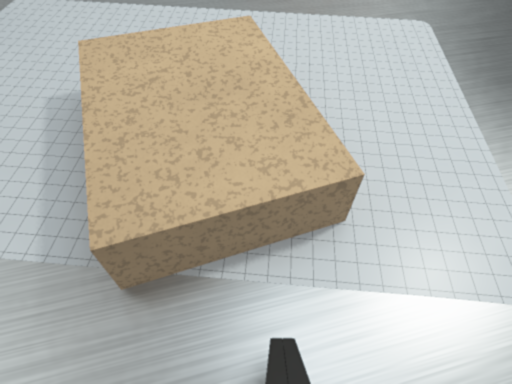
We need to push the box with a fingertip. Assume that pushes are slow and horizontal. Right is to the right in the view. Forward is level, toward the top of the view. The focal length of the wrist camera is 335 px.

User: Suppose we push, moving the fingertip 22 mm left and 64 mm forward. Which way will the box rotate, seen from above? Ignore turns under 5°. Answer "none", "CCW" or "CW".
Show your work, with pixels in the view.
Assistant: The push goes from [281, 347] to [223, 188].
In the view, it goes mostly up.
The center of mass is at [199, 122]. Projected to the push's height, it's at [200, 126].
The push's line passes through the center of mass.
Pushing up, through the center of mass, slides it with almost no turn.
Answer: none

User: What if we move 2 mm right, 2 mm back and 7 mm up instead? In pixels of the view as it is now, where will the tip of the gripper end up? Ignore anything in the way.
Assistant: [289, 348]
